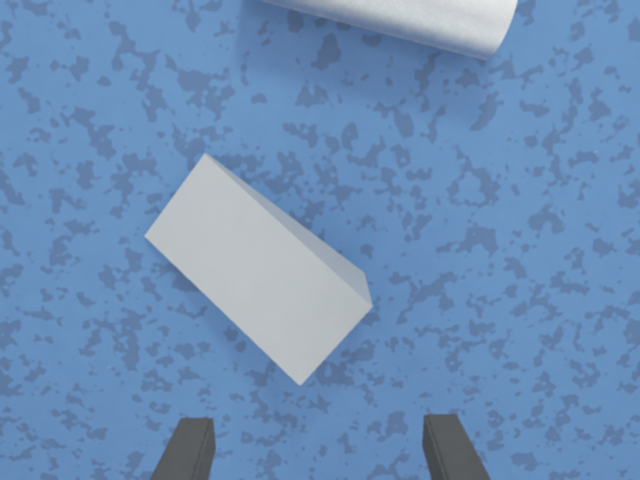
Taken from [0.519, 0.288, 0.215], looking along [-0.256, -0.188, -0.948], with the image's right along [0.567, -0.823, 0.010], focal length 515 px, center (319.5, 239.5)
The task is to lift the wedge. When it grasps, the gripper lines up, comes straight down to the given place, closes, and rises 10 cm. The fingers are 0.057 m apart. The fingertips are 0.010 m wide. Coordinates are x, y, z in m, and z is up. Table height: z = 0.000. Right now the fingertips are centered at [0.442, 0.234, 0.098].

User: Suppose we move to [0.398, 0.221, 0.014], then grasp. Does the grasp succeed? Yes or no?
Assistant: No
